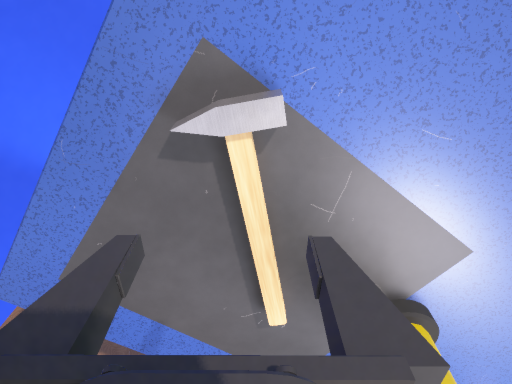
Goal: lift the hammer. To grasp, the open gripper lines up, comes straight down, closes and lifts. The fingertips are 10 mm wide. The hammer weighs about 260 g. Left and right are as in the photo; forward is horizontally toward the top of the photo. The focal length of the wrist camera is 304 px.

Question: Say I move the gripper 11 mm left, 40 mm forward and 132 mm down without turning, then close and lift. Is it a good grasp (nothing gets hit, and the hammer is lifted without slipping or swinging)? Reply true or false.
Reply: false
